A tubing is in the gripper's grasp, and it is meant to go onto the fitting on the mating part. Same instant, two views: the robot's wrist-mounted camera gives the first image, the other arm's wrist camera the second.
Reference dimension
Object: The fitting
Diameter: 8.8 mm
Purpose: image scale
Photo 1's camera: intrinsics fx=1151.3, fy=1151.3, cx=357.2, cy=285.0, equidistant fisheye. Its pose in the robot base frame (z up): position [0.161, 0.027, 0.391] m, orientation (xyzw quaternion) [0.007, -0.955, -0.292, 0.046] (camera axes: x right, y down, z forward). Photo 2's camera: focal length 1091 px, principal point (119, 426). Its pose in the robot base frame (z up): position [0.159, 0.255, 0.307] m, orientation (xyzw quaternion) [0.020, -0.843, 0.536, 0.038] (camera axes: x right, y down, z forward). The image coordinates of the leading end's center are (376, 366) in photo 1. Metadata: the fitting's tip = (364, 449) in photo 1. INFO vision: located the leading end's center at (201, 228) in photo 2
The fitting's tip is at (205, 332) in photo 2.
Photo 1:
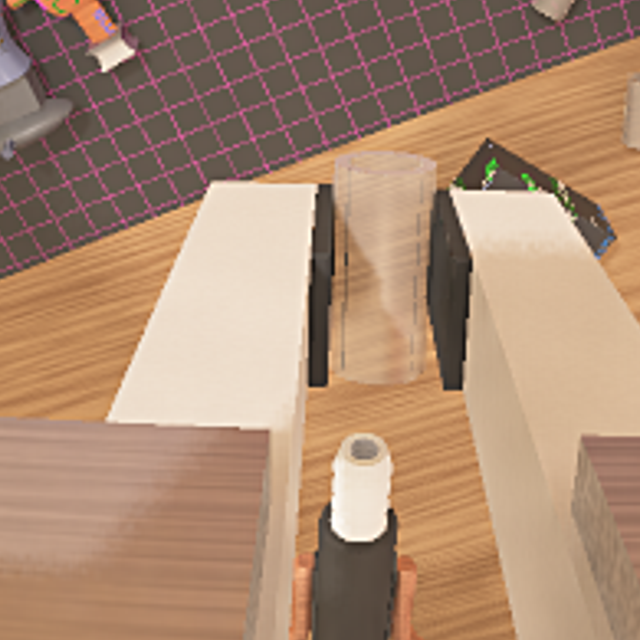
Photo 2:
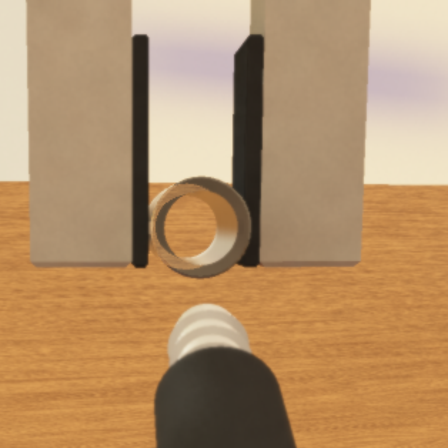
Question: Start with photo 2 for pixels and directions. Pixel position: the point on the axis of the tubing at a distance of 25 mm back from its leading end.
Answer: (187, 226)
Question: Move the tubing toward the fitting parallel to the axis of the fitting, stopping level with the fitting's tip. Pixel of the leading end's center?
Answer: (213, 291)
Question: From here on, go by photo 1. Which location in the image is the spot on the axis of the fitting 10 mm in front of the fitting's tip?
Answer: (367, 400)
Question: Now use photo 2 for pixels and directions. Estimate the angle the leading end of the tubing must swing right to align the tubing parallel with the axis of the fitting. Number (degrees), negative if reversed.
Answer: -4
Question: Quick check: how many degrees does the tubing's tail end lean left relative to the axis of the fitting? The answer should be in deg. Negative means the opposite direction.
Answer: 4
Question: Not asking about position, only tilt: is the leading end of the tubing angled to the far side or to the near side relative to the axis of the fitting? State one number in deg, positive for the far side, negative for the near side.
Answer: -18
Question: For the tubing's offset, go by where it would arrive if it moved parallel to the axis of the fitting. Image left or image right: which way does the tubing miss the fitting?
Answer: Image right
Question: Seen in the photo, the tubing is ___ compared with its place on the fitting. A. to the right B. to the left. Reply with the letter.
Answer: A
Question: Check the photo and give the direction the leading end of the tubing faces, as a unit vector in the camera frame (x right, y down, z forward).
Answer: [0.01, 0.18, -0.98]
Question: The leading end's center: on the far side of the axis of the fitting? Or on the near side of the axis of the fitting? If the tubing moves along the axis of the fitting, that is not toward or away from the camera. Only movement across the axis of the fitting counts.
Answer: near side
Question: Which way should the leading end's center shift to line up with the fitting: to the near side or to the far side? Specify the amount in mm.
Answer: far side, 4.6 mm
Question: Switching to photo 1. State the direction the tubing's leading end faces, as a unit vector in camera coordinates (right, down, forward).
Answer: [-0.04, 0.94, 0.33]
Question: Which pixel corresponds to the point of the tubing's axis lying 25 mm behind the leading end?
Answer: (385, 181)
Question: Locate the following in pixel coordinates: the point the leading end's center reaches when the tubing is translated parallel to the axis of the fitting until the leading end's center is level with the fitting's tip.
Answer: (368, 473)
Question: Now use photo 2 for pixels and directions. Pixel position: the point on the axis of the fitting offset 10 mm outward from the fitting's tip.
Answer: (200, 297)
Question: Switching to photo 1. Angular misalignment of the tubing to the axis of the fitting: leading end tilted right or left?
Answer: right
